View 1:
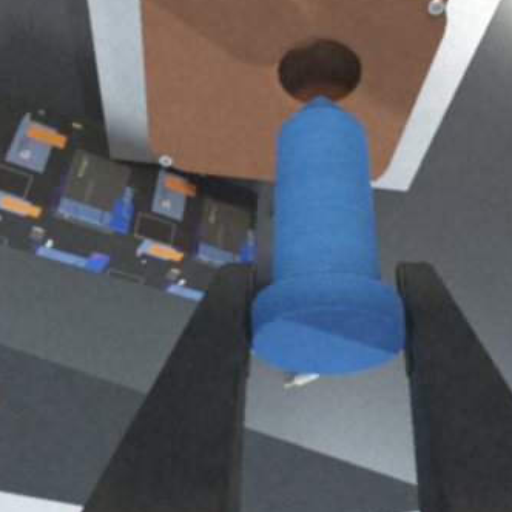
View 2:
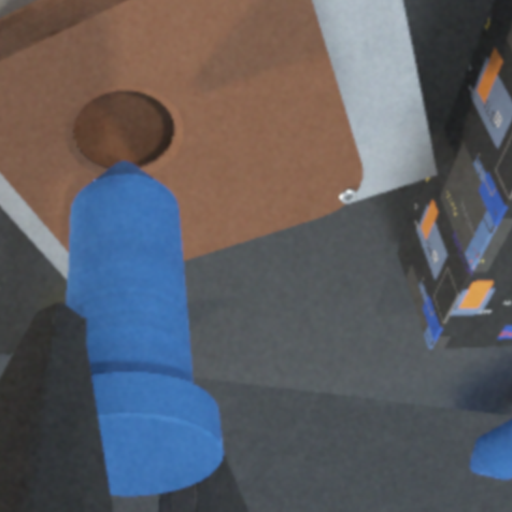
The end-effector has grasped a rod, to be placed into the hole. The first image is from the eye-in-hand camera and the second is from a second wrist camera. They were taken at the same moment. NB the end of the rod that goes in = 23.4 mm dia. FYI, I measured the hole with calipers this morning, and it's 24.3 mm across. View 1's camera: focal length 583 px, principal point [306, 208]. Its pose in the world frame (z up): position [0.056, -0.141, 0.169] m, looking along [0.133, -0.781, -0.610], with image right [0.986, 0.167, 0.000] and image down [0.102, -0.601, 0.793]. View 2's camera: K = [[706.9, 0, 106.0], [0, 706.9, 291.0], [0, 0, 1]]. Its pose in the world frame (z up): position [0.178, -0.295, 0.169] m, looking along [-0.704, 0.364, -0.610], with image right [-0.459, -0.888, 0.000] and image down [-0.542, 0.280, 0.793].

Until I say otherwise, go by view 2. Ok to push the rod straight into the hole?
Yes. It's lined up and straight, so slide it straight in.

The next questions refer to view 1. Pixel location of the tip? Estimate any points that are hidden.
[320, 104]

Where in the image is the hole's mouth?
[319, 76]

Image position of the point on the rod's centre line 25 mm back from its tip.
[322, 173]

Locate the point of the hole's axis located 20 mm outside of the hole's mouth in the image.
[320, 125]

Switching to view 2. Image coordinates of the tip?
[124, 170]

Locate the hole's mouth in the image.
[124, 135]

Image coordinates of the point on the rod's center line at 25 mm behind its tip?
[125, 252]

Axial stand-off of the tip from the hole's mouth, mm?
12.0 mm

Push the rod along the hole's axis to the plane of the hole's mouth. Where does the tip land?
[123, 135]

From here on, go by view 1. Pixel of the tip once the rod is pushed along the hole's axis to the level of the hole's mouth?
[319, 75]
